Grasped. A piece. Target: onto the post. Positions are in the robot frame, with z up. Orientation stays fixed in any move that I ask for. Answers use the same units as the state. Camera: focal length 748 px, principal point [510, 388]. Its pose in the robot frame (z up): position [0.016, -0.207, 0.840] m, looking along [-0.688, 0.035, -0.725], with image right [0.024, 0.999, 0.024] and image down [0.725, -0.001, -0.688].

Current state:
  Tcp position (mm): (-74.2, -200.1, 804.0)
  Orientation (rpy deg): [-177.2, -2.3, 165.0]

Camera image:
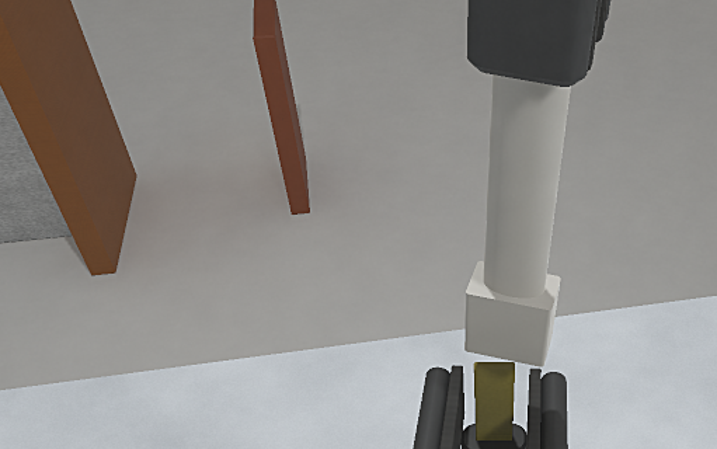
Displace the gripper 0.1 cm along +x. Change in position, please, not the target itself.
(1.0, 0.0, 0.0)
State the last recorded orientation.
[-177.2, -2.3, 165.0]
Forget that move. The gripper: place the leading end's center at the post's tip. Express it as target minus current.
(-0.3, -2.4, -5.7)
